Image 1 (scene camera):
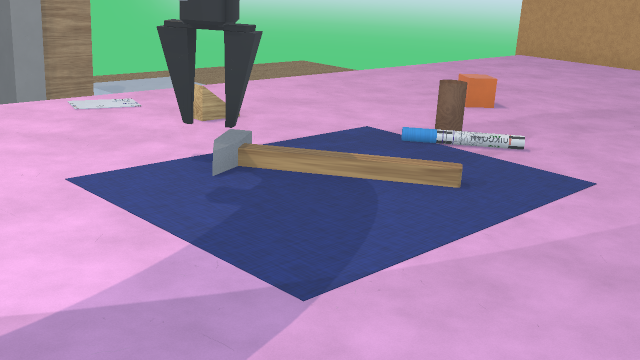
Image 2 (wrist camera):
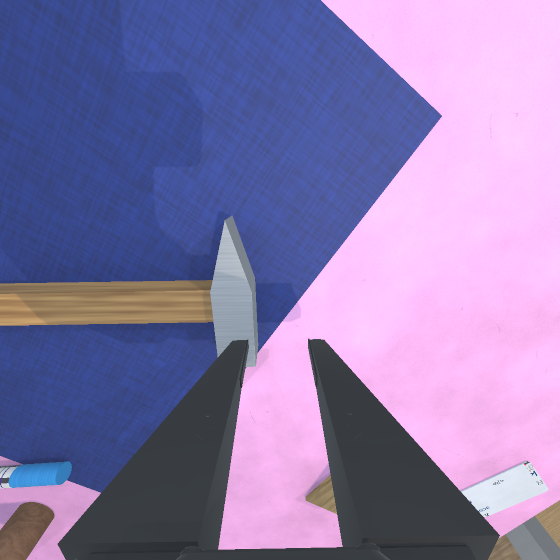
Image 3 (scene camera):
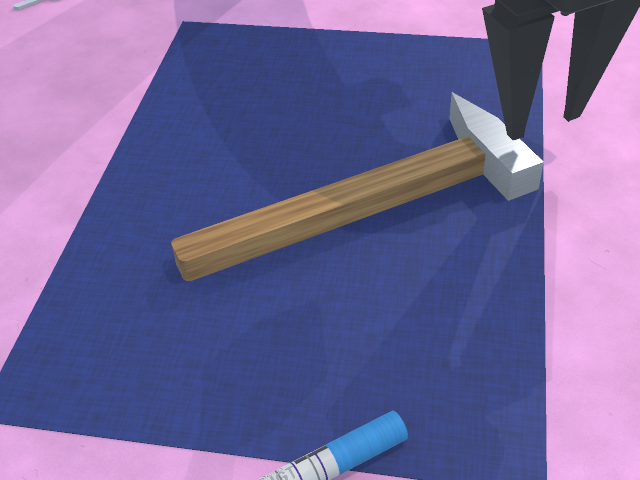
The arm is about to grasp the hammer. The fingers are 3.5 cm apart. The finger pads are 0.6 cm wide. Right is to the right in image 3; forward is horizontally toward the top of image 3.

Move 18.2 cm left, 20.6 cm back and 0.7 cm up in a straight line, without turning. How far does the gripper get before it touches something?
All the way
